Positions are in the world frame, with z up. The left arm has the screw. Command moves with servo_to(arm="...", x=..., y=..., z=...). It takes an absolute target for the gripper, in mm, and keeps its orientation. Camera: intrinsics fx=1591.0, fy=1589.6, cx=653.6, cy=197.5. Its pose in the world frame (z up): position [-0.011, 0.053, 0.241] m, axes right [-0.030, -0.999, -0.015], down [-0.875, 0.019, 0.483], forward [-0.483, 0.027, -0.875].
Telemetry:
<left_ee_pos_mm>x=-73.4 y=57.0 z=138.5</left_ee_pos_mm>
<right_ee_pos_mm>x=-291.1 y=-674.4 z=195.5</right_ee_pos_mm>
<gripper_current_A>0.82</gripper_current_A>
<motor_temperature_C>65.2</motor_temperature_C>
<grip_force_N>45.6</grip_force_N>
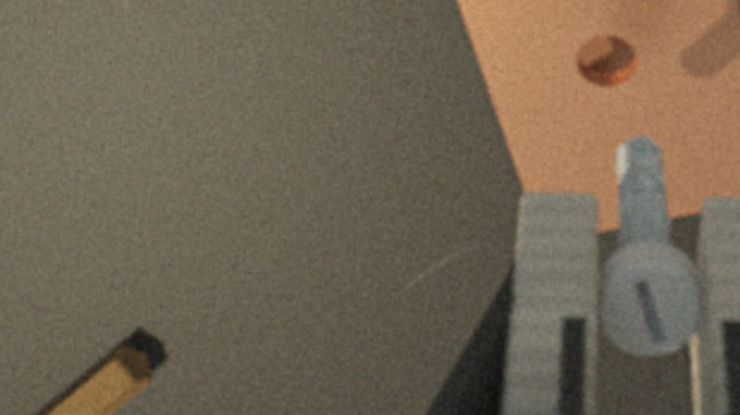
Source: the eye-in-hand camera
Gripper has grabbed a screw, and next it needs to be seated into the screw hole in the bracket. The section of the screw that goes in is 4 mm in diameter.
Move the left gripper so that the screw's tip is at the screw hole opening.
servo_to(arm="left", x=-68.3, y=60.0, z=129.9)

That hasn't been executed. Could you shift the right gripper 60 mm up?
servo_to(arm="right", x=-291.1, y=-674.4, z=255.5)
